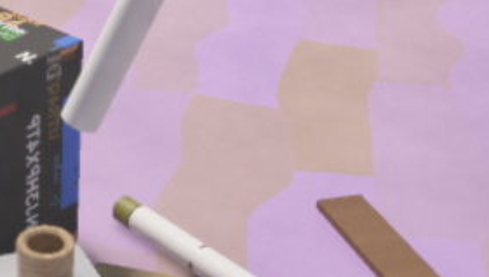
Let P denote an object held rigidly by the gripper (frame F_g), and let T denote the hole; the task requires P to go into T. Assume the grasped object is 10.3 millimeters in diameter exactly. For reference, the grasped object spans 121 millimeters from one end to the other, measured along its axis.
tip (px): [79, 121]
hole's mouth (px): [45, 241]
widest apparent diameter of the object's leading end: 40 px
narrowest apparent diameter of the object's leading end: 16 px
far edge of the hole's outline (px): [46, 230]
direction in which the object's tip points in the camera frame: [-0.39, 0.85, 0.35]
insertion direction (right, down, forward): [0.00, 0.92, 0.39]
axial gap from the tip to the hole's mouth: 36.8 mm
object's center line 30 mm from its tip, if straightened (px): [82, 14]
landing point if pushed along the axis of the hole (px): [76, 242]
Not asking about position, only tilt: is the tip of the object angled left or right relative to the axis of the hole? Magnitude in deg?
left, 22.8 degrees
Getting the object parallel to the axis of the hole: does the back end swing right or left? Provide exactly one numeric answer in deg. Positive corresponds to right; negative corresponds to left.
-22.8
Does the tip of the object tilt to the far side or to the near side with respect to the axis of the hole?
near side
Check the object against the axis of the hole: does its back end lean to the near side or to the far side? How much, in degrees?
far side, 2.1 degrees
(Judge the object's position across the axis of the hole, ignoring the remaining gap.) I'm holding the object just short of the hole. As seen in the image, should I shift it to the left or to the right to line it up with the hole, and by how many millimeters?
To the left, 8.2 mm
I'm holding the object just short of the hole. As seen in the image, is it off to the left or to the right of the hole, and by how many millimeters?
To the right, 8.2 mm
